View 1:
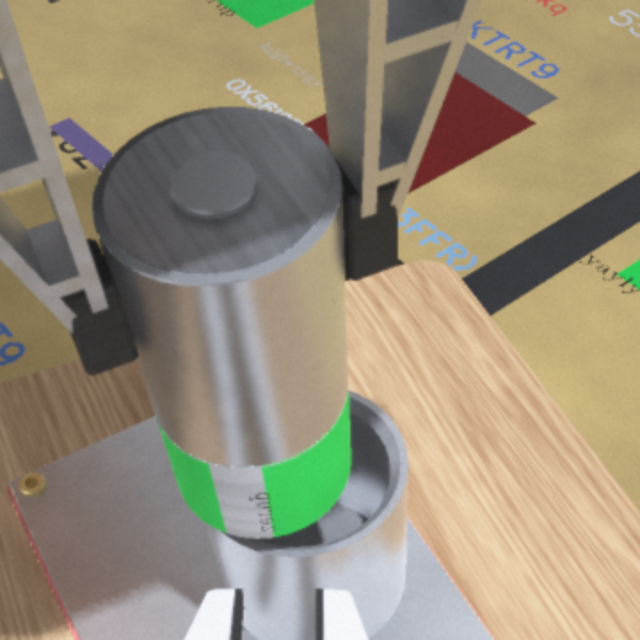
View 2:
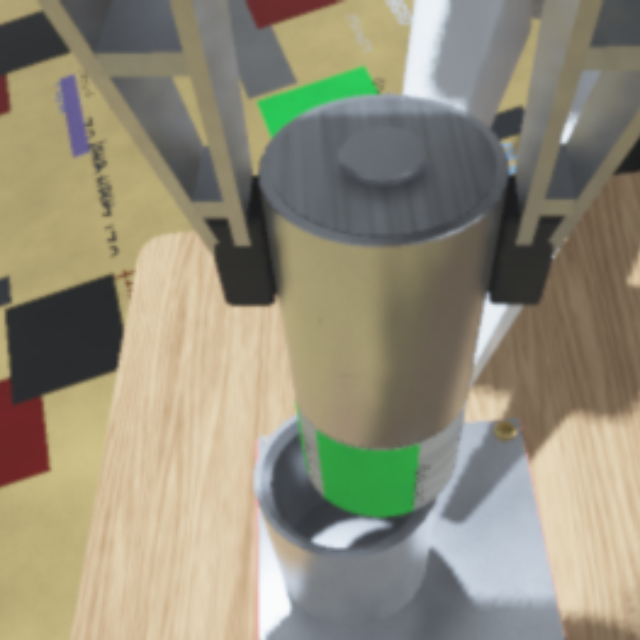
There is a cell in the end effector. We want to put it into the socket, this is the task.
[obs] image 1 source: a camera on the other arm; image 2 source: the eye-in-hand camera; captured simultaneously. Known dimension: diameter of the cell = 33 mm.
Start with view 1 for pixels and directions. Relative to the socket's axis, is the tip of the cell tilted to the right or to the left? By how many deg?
1° left
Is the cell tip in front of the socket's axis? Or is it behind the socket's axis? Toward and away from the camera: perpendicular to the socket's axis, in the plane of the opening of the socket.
in front
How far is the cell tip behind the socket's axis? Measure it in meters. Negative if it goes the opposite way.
-0.0031
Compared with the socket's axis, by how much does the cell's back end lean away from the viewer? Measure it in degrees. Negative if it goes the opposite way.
-2
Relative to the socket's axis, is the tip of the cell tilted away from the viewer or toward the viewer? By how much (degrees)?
2° away
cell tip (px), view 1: [263, 463]
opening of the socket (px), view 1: [300, 465]
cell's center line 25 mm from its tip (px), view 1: [247, 374]
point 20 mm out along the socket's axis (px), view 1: [291, 396]
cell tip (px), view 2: [380, 453]
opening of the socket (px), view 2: [346, 474]
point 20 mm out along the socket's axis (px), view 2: [342, 417]
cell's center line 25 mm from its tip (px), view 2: [381, 366]
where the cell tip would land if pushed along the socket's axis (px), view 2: [380, 470]
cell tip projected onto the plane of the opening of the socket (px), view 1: [267, 484]
